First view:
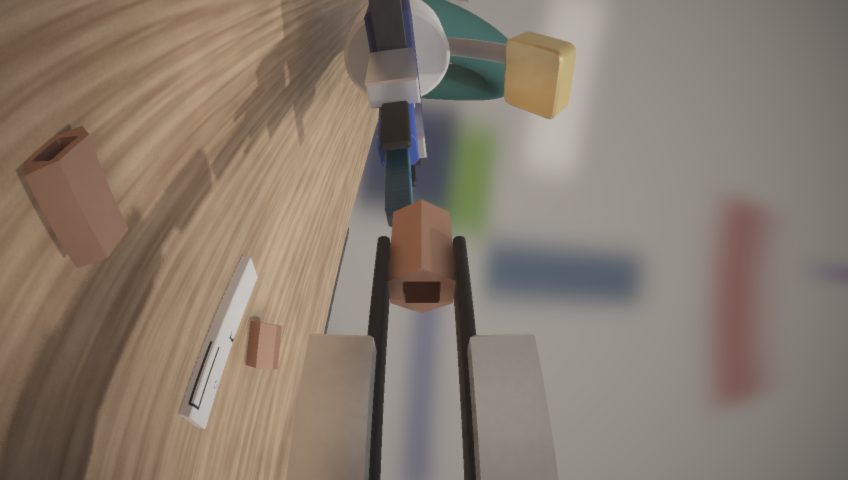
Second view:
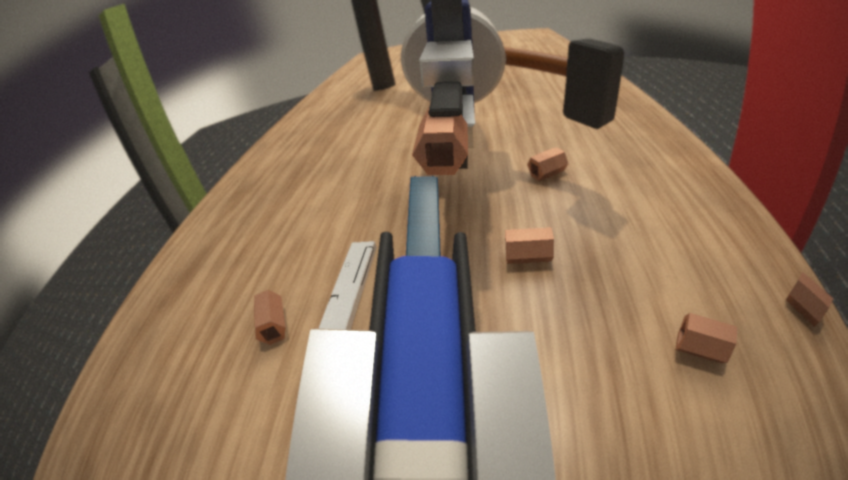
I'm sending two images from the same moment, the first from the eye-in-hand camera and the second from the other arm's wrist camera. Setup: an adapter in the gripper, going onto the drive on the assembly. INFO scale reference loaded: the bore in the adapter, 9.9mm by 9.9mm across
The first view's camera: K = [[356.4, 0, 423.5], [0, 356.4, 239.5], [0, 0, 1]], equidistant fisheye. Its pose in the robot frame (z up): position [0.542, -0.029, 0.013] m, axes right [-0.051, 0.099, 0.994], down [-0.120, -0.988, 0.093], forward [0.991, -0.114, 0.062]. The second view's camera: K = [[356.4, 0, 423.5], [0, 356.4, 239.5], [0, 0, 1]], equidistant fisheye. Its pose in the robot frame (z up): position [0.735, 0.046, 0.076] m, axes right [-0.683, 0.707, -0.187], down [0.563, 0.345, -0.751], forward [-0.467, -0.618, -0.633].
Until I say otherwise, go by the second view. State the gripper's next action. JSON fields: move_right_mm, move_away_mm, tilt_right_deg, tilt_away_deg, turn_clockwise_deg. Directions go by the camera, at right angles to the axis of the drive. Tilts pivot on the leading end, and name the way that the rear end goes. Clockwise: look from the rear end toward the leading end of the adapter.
{"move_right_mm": -5.8, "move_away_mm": 7.3, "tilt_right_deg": -5, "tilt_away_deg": -3, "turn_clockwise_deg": -6}
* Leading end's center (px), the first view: (421, 223)
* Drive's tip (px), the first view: (400, 220)
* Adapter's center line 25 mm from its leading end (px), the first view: (421, 285)
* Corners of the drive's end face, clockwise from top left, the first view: (387, 213), (409, 211), (412, 226), (390, 228)
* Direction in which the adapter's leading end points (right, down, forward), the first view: [-0.01, -0.71, 0.70]
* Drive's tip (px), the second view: (423, 184)
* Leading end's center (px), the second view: (439, 154)
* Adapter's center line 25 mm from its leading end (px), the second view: (443, 125)
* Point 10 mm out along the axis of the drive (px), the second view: (424, 168)
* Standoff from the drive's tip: 0.008 m
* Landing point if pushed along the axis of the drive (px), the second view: (440, 166)
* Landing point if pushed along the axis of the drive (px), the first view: (420, 206)
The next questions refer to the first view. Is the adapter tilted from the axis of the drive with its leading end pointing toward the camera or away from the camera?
Away
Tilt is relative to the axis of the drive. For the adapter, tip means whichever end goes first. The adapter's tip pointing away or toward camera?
away
